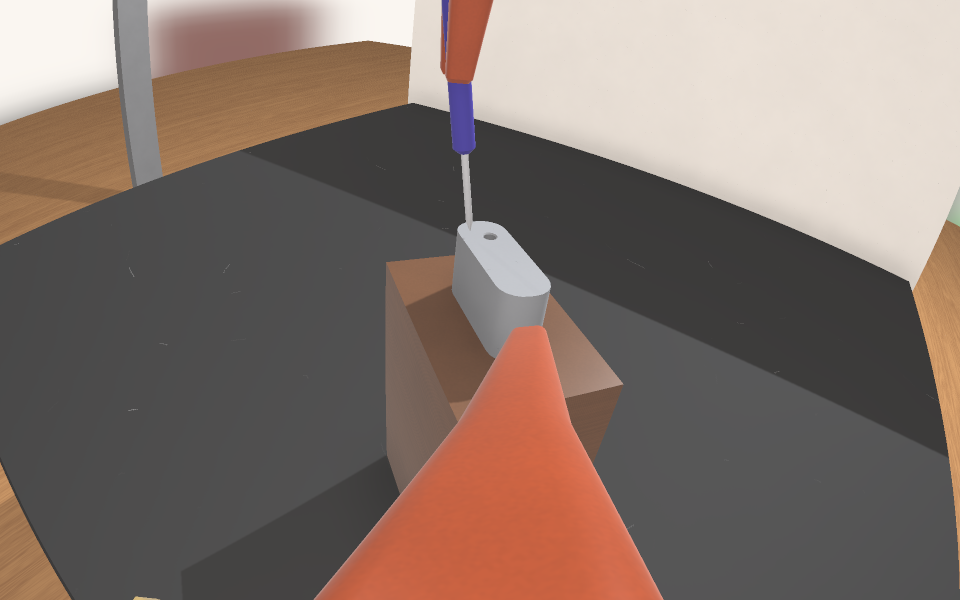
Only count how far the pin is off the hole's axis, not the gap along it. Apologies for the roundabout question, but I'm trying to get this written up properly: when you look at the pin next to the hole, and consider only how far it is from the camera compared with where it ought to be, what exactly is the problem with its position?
It's too close to the camera

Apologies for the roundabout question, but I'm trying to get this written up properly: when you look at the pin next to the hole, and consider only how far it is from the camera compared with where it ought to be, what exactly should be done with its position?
Move it farther from the camera

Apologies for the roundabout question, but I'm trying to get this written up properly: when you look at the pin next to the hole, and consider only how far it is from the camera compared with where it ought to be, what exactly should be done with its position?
Move it farther from the camera

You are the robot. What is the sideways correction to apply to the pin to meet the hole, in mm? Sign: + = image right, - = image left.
+7.4 mm

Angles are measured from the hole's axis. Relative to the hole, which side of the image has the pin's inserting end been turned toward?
Right

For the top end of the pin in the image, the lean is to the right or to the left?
left

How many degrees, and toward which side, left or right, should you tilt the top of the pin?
9 degrees, right
